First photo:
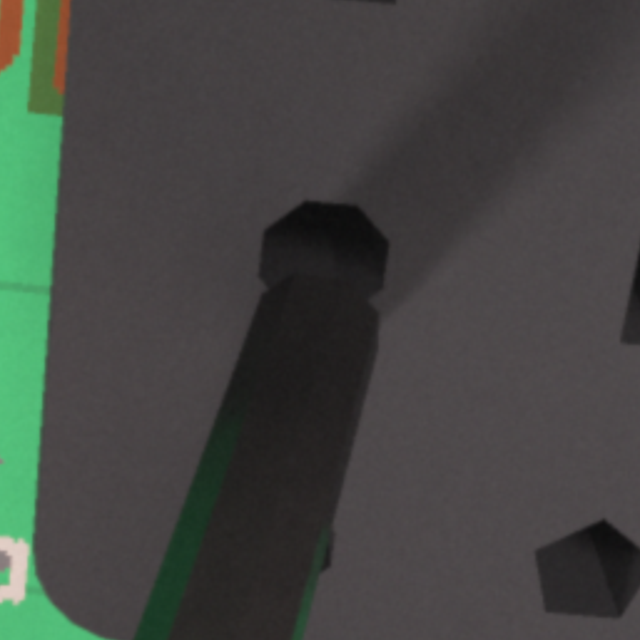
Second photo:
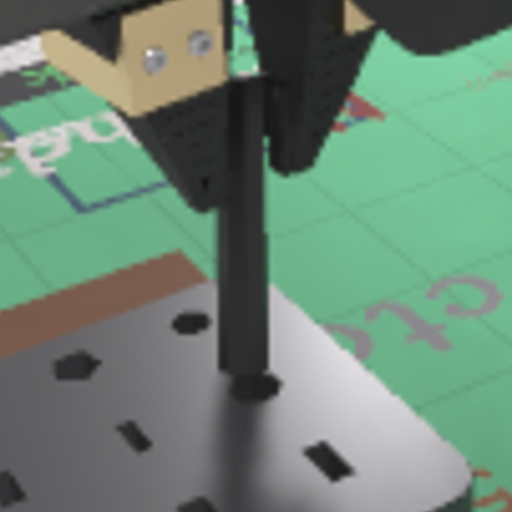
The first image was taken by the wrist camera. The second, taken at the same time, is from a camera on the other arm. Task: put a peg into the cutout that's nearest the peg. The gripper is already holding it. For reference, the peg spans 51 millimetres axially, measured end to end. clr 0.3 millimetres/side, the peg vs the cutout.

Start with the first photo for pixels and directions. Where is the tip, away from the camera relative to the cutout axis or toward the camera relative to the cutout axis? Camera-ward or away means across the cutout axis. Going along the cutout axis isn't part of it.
away

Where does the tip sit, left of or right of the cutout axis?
left

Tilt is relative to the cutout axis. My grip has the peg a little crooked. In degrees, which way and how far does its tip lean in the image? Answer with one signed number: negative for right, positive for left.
-16°

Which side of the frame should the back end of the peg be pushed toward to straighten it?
Right

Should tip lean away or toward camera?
away

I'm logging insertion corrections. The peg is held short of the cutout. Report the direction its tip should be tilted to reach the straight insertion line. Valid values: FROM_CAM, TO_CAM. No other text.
FROM_CAM

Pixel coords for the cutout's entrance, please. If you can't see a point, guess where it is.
(323, 259)

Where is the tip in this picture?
(320, 320)

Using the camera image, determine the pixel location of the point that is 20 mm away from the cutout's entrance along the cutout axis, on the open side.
(341, 421)

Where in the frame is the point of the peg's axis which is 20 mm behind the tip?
(246, 556)

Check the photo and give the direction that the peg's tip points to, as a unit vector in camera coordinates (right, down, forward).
[0.26, -0.53, 0.81]

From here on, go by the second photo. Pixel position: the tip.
(243, 369)

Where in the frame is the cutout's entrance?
(255, 387)

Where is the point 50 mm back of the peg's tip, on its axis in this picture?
(240, 83)

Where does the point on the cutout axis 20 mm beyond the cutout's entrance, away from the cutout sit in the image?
(246, 291)

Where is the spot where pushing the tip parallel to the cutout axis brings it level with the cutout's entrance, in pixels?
(243, 376)

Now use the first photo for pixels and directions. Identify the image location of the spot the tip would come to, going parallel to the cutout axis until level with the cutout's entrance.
(318, 309)
